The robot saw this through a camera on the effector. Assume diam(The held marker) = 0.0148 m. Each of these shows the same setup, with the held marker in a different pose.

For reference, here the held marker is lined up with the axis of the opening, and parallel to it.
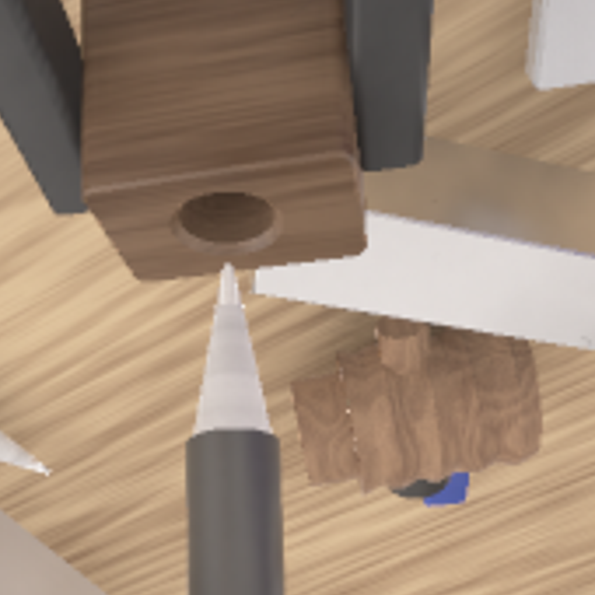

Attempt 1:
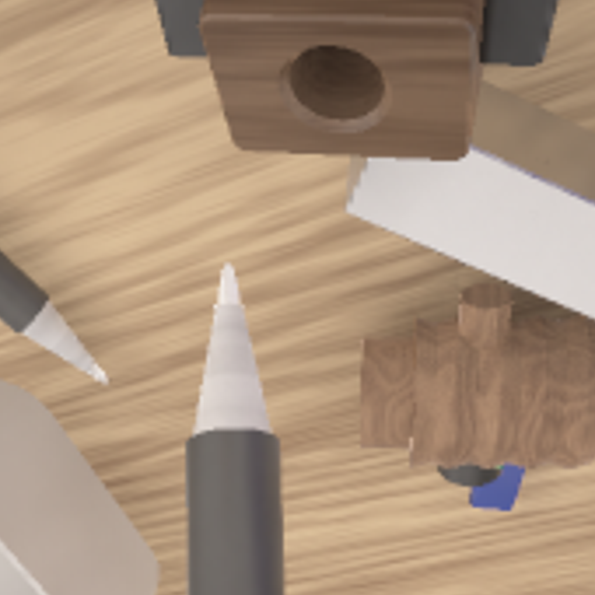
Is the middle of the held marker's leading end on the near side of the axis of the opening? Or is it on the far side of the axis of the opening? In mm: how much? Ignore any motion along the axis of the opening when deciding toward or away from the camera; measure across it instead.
6.6 mm to the far side
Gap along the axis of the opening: 30.0 mm

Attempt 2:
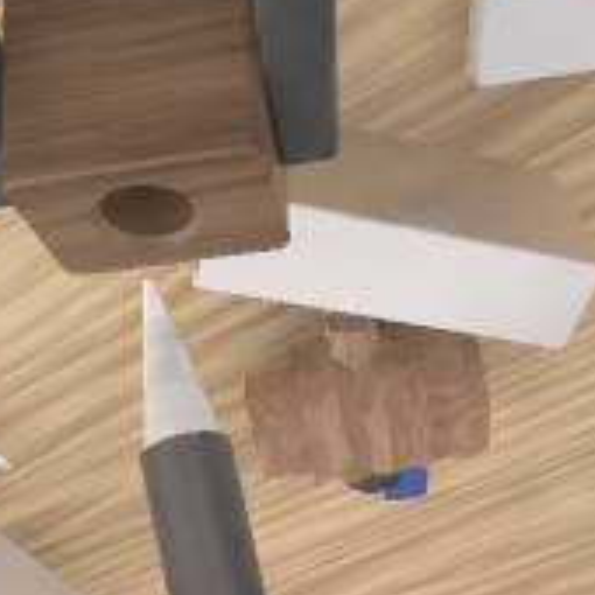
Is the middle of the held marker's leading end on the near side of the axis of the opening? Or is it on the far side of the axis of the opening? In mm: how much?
0.0 mm
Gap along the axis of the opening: 10.9 mm

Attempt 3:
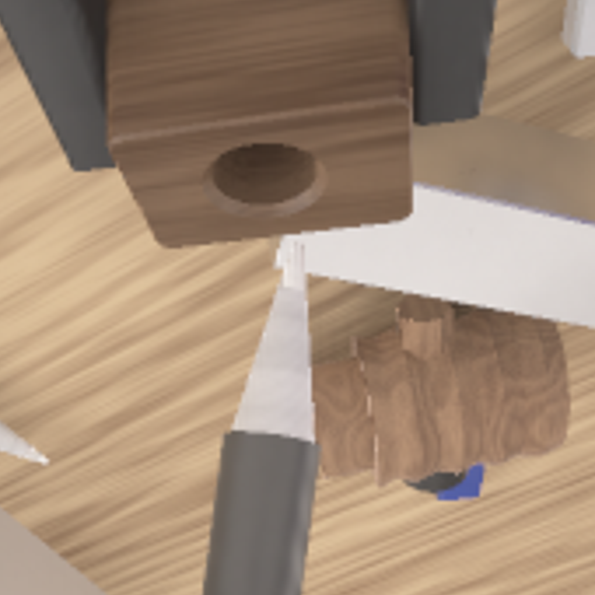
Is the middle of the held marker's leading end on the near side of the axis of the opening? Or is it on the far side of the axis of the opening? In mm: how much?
2.1 mm to the far side
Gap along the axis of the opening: 8.3 mm

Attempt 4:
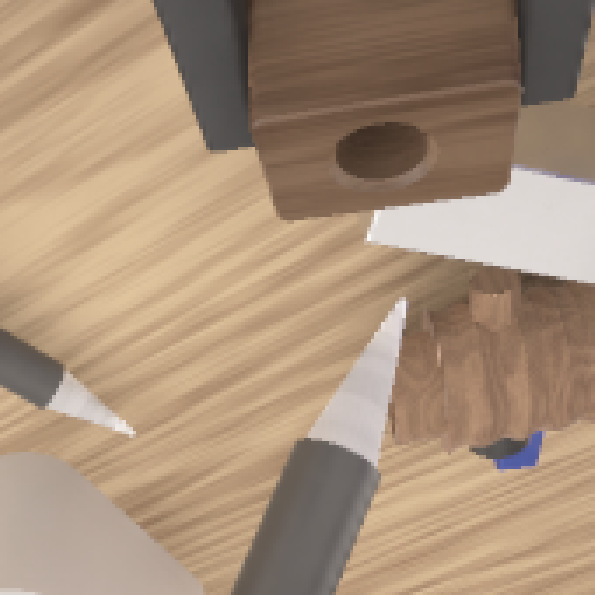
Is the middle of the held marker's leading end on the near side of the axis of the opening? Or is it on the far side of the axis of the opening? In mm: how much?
0.2 mm to the near side
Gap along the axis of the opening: 25.3 mm

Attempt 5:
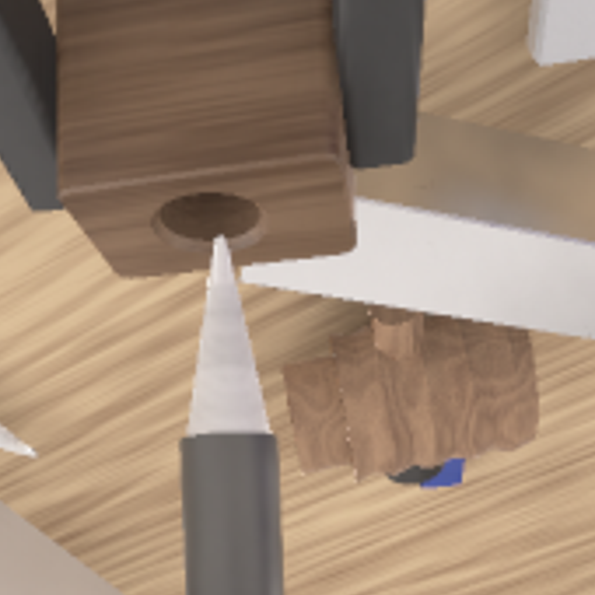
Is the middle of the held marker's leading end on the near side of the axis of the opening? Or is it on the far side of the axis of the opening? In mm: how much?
6.1 mm to the near side
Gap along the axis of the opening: 5.4 mm

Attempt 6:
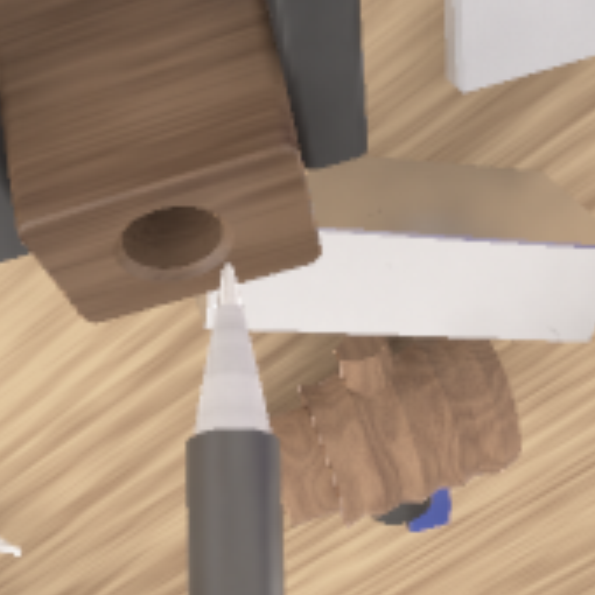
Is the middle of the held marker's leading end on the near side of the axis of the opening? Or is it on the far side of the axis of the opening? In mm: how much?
7.4 mm to the far side
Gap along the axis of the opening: 0.3 mm

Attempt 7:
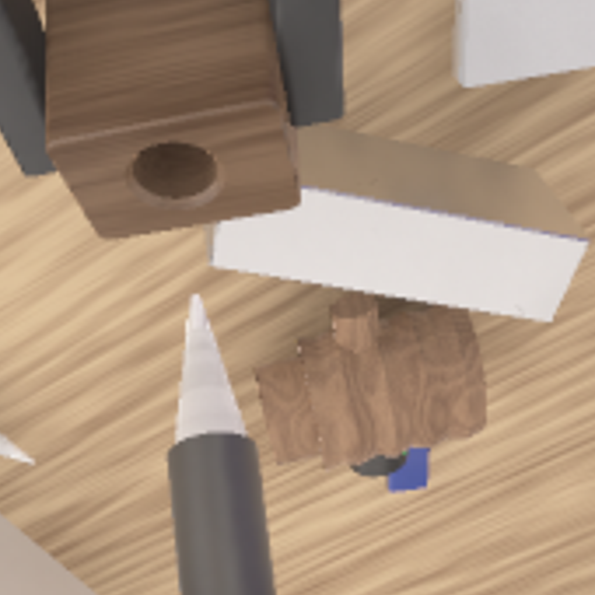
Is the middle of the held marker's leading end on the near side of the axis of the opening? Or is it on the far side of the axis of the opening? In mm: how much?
6.3 mm to the near side
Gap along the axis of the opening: 27.9 mm
